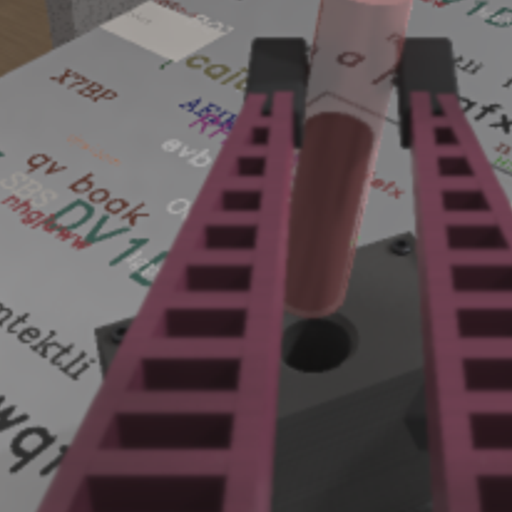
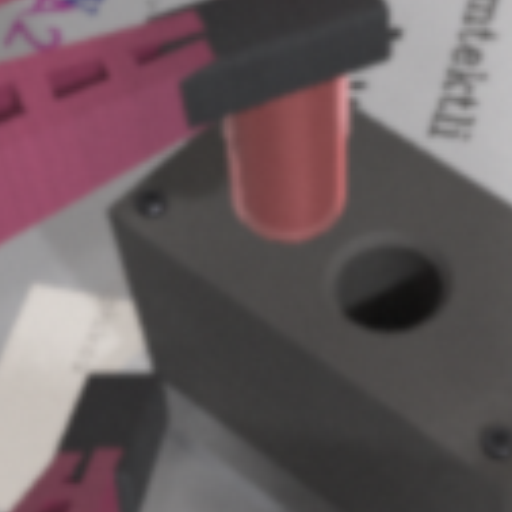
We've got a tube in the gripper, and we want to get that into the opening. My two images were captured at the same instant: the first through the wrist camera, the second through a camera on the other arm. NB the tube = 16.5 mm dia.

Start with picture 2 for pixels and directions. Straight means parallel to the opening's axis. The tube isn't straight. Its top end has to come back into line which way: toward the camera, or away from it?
away

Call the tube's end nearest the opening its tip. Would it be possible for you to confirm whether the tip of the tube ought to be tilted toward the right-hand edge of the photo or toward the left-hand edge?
It ought to be tilted toward the right-hand edge.

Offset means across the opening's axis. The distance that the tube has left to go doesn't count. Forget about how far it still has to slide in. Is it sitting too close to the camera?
Yes

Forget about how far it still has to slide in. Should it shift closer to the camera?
No

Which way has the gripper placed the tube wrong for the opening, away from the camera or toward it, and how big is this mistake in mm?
Toward the camera, 4.1 mm.

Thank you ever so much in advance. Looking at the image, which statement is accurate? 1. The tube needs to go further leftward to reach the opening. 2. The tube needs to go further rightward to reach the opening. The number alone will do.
2
